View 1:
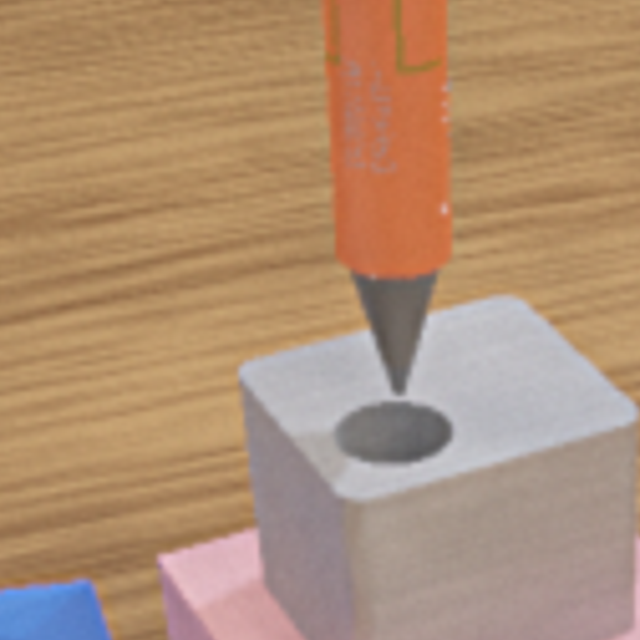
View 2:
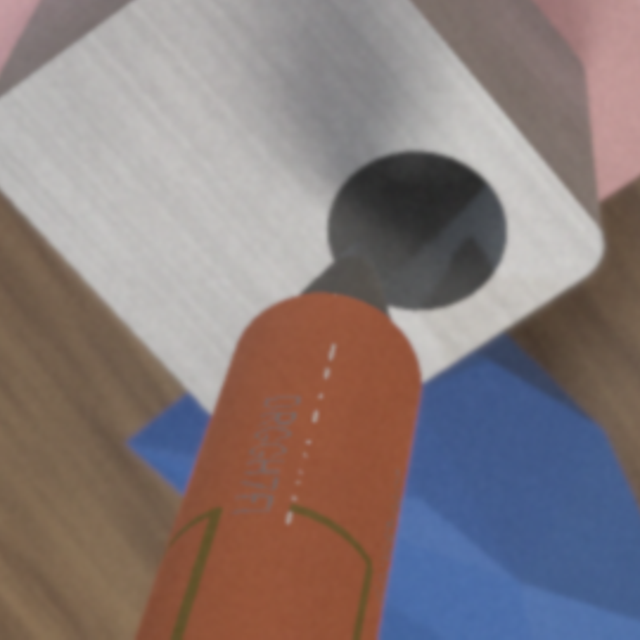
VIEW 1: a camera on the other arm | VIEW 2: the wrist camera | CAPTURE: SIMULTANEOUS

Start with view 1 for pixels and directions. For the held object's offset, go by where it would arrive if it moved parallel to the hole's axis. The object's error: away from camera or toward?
Away from the camera.
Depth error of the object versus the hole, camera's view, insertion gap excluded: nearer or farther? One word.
farther
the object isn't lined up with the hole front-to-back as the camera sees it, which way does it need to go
forward, toward the camera
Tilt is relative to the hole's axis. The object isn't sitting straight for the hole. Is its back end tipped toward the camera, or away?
Away
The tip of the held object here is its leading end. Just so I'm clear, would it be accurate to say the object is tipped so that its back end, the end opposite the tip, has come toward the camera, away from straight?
No
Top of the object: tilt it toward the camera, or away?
Toward
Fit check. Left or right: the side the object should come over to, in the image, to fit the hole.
Left
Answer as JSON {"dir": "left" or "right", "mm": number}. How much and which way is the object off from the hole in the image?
{"dir": "right", "mm": 1}
